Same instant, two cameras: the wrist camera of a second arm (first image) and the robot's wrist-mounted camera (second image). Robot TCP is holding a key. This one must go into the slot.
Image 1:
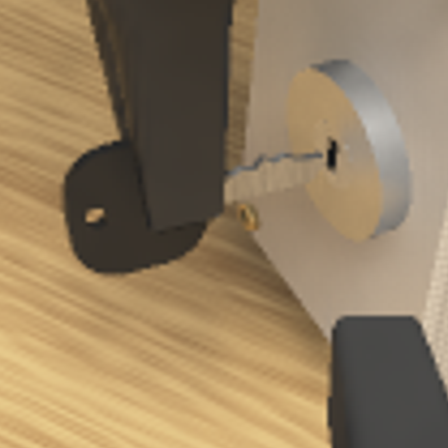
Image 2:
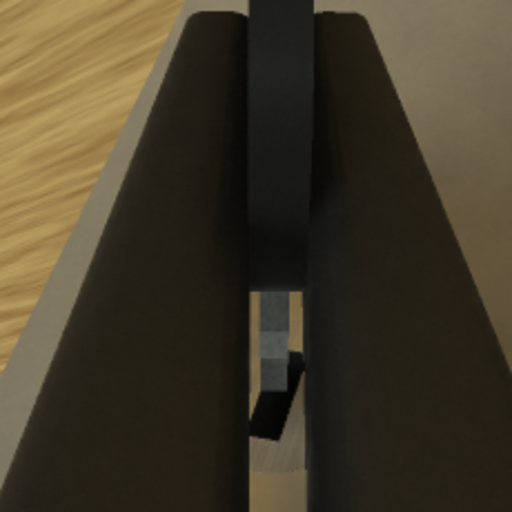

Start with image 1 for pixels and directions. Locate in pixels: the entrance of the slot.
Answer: [332, 155]
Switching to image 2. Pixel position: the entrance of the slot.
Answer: [277, 394]
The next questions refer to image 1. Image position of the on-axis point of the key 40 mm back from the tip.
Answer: [99, 213]
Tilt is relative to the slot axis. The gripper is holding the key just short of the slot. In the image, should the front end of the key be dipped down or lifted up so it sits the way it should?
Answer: up
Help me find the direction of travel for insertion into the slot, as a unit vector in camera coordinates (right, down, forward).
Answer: [0.89, -0.31, 0.34]
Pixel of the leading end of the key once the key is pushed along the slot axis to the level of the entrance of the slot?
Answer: [332, 155]
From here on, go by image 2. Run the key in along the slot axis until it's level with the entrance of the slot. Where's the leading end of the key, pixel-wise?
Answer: [277, 393]
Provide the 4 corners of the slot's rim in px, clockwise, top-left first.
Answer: [276, 348], [309, 353], [279, 442], [244, 435]
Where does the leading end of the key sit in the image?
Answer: [273, 378]
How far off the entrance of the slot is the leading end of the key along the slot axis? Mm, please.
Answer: 2 mm
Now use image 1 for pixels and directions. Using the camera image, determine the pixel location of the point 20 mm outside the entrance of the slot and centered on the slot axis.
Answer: [230, 191]
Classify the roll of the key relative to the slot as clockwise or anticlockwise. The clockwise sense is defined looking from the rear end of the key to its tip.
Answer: anticlockwise
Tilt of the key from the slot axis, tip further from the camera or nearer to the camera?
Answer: nearer
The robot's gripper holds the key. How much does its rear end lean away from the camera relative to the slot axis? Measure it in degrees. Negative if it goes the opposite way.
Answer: 8
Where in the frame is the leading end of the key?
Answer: [322, 159]
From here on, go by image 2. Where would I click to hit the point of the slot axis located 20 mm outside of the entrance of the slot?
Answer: [226, 222]
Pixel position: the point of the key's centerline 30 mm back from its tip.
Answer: [277, 83]
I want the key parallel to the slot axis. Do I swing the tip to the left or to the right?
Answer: right
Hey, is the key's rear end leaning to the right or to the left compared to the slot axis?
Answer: right
